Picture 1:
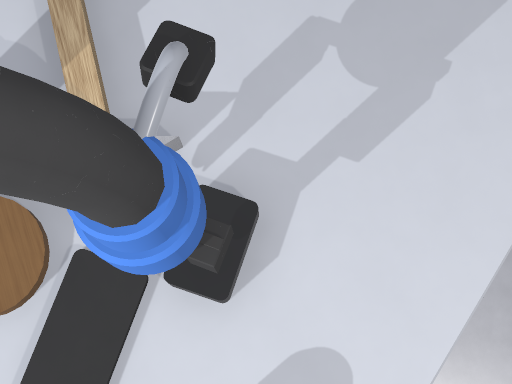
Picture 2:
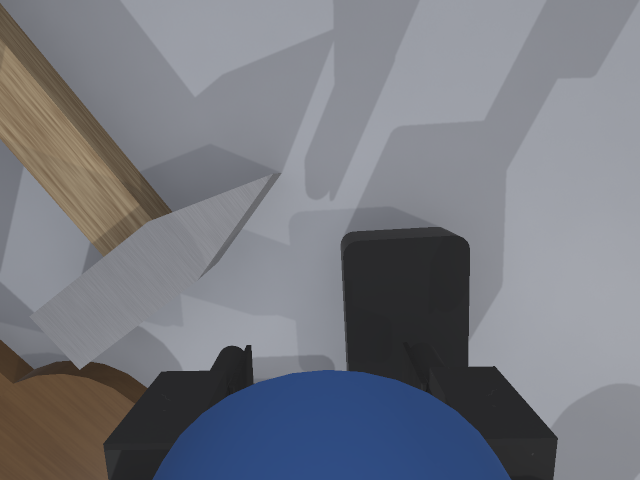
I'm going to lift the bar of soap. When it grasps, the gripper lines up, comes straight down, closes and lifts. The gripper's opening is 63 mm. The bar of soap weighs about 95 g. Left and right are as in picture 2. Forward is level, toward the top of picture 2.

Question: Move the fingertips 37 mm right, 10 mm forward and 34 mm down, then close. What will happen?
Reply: It's held firmly, and lifts cleanly.

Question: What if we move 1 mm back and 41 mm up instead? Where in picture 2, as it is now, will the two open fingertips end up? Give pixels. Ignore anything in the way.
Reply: [228, 440] and [429, 438]

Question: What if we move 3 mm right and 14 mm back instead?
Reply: [261, 400] and [407, 398]

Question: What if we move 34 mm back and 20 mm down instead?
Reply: [262, 410] and [390, 409]

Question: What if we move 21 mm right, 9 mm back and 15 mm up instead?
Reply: [301, 411] and [464, 409]

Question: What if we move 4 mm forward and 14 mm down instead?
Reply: [258, 344] and [395, 342]

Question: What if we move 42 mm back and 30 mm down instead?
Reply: [266, 412] and [386, 410]
